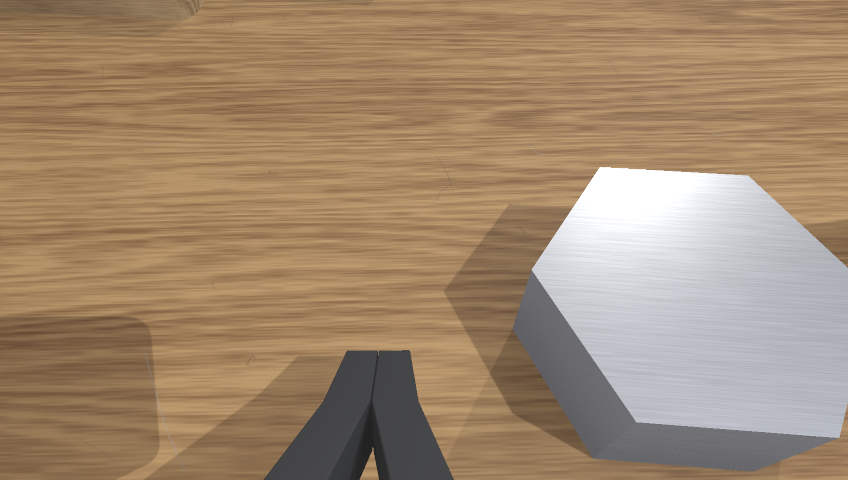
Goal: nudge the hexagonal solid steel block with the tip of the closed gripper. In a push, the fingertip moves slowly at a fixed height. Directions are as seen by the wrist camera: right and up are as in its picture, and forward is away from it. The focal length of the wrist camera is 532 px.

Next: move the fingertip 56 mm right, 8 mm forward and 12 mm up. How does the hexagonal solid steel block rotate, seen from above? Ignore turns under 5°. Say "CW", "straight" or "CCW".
straight

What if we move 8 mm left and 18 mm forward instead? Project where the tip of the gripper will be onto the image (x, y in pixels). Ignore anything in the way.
(354, 354)

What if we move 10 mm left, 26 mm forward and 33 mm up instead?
(351, 227)
